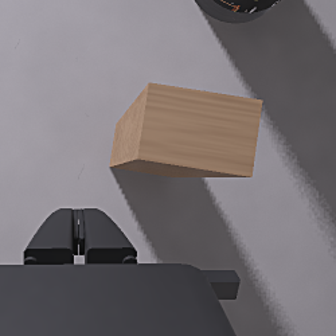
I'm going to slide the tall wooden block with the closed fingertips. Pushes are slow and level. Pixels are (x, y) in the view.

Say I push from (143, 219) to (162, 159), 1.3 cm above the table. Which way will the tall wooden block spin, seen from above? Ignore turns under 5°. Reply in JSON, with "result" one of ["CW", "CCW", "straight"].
{"result": "CCW"}
